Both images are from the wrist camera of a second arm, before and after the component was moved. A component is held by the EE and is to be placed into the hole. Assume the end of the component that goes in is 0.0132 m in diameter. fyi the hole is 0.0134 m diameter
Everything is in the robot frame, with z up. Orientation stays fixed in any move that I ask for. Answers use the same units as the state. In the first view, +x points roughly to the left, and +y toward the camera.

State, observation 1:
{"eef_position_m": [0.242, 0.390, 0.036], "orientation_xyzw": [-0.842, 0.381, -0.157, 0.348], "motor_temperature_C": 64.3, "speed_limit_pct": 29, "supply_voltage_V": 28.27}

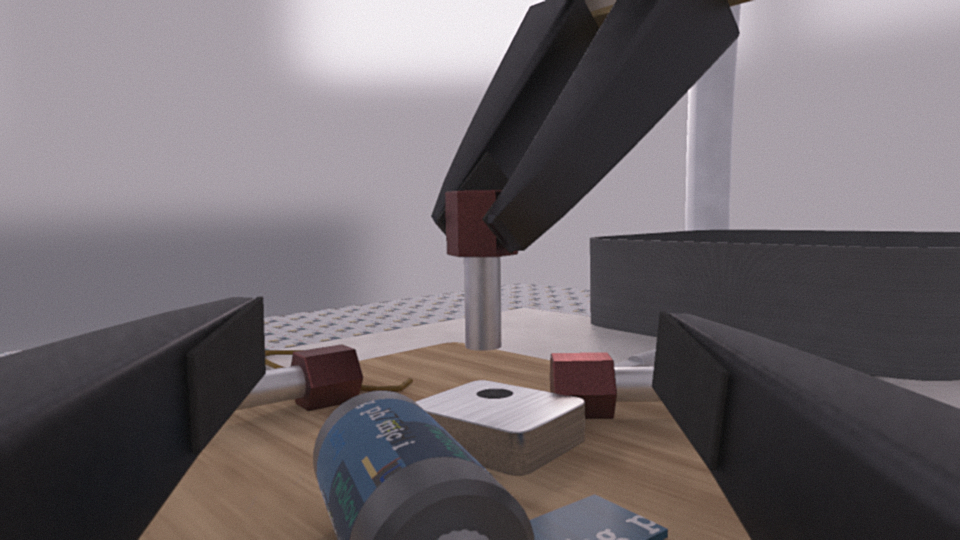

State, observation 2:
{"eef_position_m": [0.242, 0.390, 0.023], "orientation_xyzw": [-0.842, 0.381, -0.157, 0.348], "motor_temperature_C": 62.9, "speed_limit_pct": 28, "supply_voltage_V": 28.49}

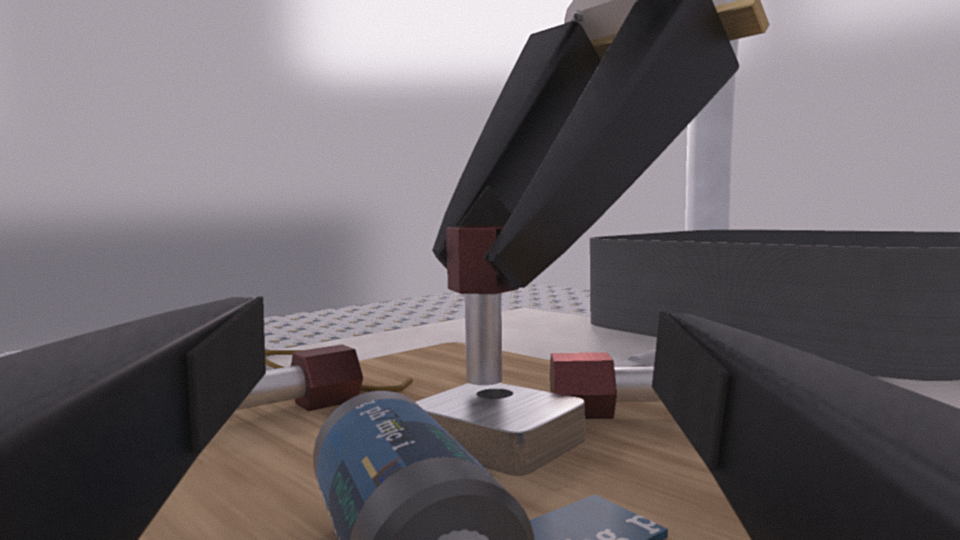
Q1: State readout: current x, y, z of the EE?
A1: [0.242, 0.390, 0.023]
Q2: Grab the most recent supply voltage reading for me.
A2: 28.49 V
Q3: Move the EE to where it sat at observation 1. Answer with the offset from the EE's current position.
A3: [0.000, 0.000, 0.013]
